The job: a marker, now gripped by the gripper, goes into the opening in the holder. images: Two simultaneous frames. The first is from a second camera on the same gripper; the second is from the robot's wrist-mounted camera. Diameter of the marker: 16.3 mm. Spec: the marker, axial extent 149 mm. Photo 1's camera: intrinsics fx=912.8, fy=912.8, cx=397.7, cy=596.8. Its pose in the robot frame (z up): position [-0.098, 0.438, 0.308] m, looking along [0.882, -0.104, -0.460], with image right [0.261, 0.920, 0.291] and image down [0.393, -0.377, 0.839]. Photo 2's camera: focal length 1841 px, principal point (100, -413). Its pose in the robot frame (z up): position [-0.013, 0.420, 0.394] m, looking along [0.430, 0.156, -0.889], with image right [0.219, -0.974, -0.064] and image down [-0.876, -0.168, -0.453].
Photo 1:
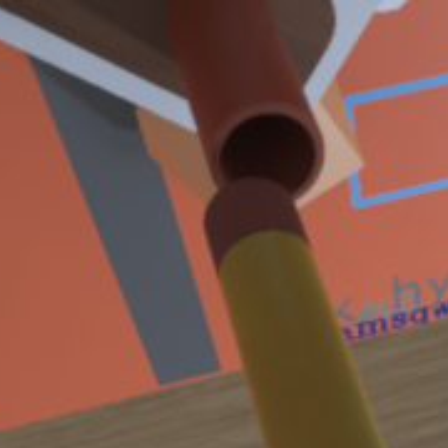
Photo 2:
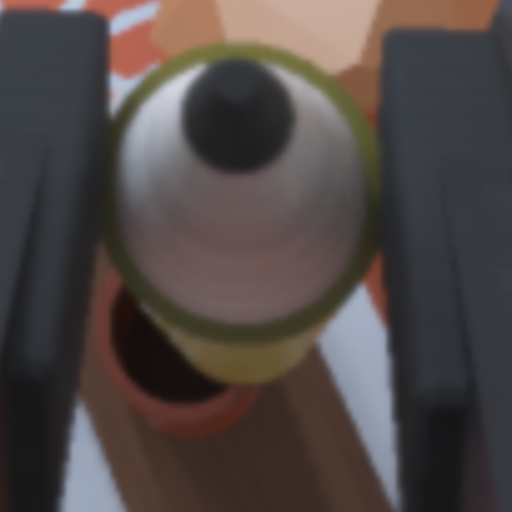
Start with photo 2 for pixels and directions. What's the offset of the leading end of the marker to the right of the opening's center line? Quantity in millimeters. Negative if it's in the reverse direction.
7.0
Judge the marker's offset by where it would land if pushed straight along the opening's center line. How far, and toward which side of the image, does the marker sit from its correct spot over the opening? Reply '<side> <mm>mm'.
right 7.0mm
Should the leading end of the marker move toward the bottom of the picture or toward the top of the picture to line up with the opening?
down
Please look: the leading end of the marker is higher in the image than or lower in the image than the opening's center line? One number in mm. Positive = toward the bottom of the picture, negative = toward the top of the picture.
-1.2
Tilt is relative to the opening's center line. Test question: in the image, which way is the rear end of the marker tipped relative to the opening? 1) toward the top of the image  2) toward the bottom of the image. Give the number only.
2
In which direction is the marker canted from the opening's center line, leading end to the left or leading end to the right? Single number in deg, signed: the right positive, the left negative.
0
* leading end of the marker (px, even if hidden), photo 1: (250, 218)
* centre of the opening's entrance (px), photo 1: (268, 159)
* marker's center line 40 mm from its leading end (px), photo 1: (303, 382)
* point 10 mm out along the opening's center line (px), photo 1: (281, 197)
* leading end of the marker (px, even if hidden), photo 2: (243, 307)
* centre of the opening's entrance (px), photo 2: (182, 326)
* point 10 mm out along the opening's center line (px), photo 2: (180, 318)
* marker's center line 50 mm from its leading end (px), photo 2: (242, 274)
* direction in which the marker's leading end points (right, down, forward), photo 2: [0.07, 0.42, 0.91]
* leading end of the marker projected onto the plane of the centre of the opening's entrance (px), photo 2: (243, 314)
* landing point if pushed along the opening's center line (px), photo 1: (240, 188)
